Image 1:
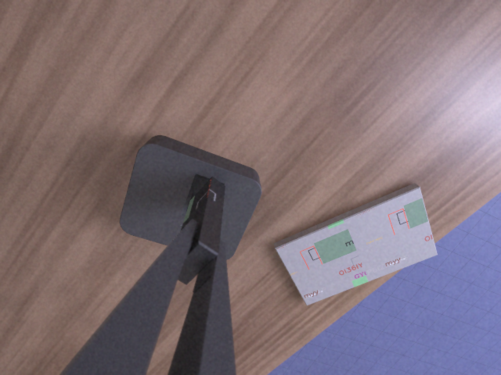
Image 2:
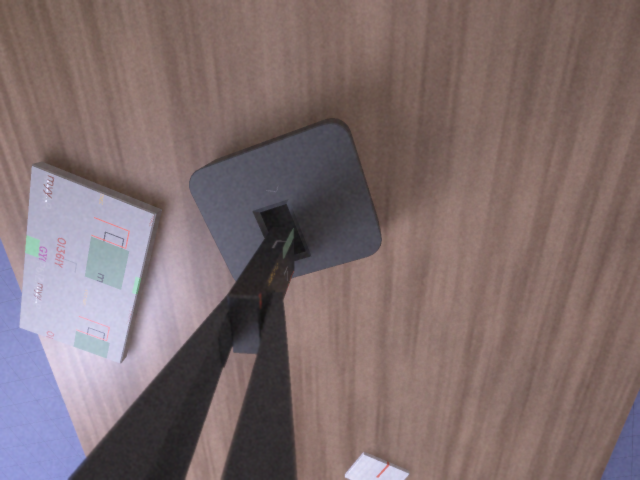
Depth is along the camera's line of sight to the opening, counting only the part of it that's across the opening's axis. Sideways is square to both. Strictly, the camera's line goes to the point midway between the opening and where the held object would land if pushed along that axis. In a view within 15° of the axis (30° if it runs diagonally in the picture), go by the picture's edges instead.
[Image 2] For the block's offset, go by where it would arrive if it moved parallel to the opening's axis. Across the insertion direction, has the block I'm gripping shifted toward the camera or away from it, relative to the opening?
It has shifted away from the camera.
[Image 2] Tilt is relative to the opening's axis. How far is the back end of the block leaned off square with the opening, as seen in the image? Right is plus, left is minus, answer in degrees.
-2°
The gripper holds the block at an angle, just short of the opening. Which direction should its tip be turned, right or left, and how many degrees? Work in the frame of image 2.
Left, 2 degrees
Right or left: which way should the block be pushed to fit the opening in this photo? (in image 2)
It should be pushed to the left.
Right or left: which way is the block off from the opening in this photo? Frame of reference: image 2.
It's off to the right.
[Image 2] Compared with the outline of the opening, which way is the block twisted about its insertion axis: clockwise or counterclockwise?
It's twisted clockwise.
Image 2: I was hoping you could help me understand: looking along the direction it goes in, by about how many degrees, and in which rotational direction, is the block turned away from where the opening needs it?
19° clockwise
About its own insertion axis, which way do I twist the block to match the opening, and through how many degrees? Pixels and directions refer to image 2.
Counterclockwise, through 19 degrees.
